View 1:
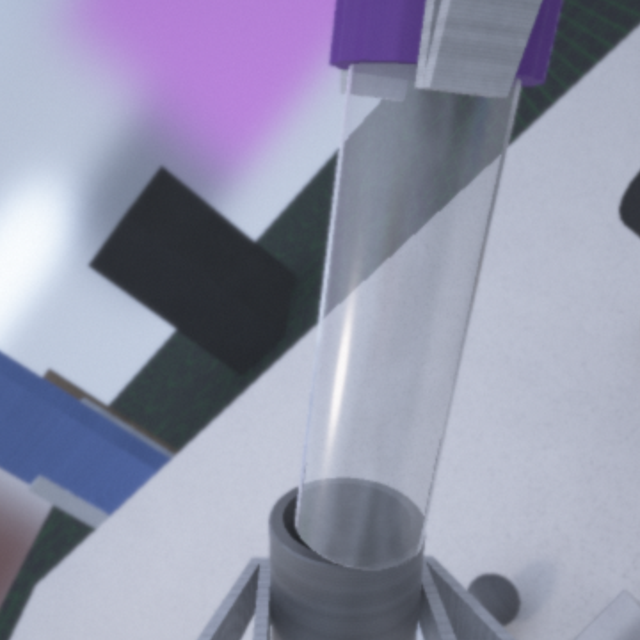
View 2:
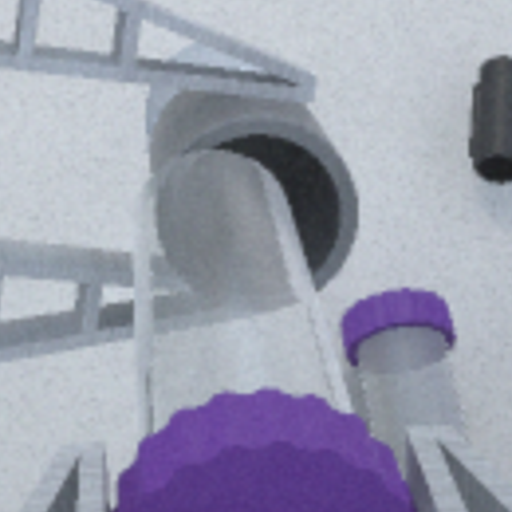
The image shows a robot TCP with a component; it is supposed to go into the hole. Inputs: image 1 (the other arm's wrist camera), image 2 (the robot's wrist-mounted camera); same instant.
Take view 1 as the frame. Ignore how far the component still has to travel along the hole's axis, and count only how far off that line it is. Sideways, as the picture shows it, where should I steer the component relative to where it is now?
Further left
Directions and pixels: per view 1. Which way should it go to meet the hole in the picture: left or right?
Left
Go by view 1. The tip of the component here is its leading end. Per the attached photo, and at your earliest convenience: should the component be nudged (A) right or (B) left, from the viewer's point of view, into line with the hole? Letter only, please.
B
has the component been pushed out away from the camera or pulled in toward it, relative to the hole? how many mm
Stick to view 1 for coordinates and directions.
pulled in toward the camera, 5.6 mm
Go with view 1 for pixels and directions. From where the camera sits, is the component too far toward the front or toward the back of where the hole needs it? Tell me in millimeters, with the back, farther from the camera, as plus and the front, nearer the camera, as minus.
-5.6 mm
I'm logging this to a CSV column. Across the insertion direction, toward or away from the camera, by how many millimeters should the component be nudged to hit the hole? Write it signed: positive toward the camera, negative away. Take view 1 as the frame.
-5.6
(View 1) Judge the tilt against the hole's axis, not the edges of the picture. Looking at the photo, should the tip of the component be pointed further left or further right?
It should be pointed further right.
